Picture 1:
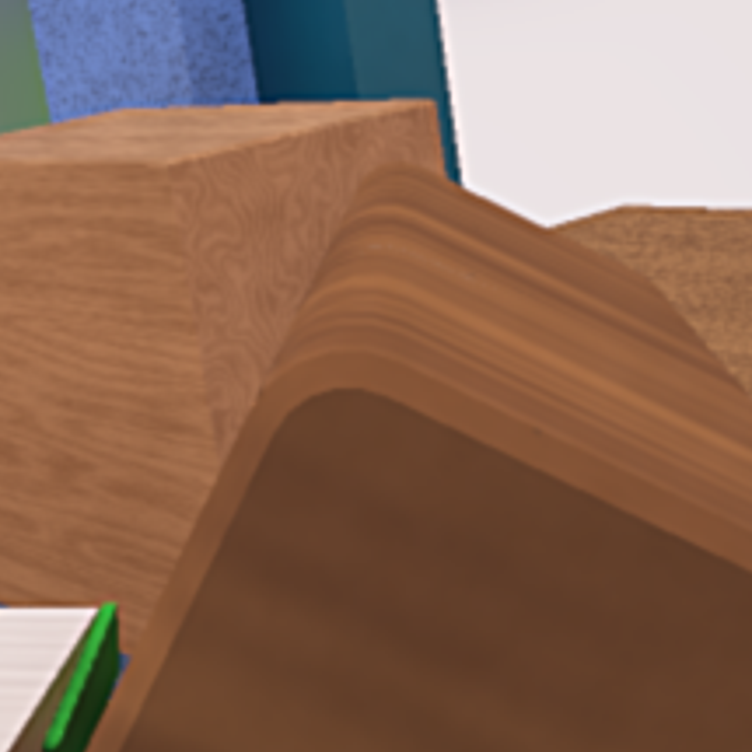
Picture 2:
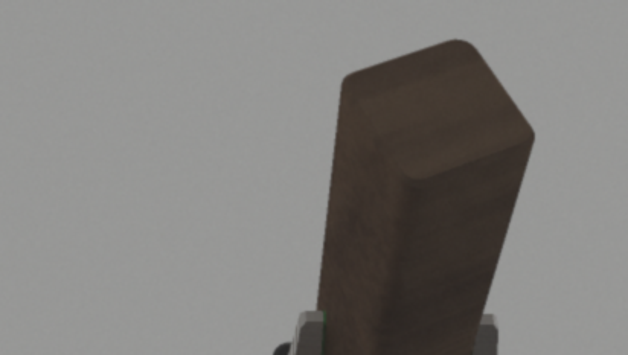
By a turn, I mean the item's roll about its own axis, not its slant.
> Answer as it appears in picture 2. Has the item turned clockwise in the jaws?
no
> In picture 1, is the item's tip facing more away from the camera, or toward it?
away
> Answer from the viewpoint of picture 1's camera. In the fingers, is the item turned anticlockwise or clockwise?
clockwise
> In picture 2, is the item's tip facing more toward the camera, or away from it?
toward
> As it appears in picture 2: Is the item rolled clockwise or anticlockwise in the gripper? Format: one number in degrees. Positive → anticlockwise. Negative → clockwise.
26
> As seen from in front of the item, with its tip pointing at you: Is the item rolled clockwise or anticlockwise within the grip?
anticlockwise
